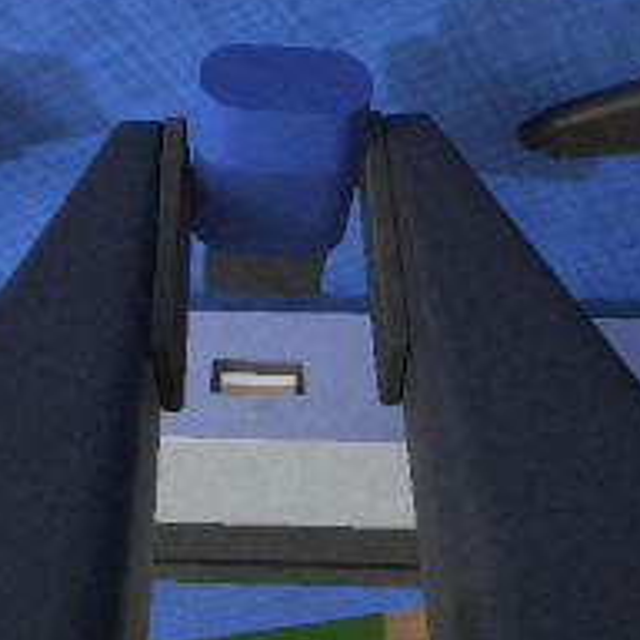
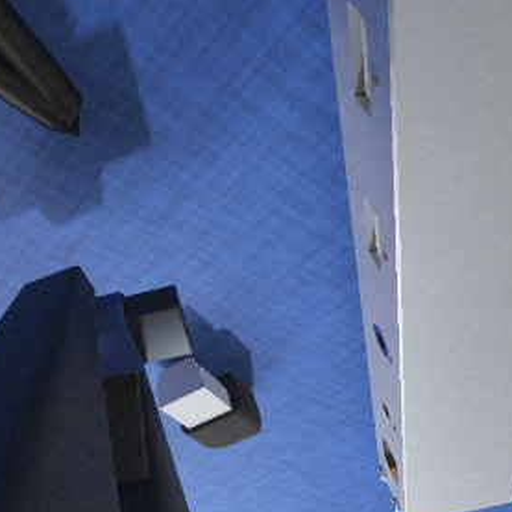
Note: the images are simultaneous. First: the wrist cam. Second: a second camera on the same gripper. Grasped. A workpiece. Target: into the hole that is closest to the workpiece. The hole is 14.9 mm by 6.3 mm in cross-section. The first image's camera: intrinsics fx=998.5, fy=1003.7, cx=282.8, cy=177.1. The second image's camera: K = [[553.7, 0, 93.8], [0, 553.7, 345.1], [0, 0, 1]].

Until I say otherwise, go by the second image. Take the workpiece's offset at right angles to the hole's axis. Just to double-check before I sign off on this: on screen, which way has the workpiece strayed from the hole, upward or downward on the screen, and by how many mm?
Downward, 3.0 mm

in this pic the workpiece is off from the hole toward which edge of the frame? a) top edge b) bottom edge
b

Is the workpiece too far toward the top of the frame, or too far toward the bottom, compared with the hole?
Too far toward the bottom

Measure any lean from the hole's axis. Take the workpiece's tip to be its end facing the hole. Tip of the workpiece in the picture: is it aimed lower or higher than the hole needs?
lower

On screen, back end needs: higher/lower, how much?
Lower, 7°

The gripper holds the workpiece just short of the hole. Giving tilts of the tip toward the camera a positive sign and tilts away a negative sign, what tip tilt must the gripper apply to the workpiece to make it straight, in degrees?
+2°

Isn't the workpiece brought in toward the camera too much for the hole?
Yes

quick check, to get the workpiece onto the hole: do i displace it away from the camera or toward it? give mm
away from the camera, 5.2 mm
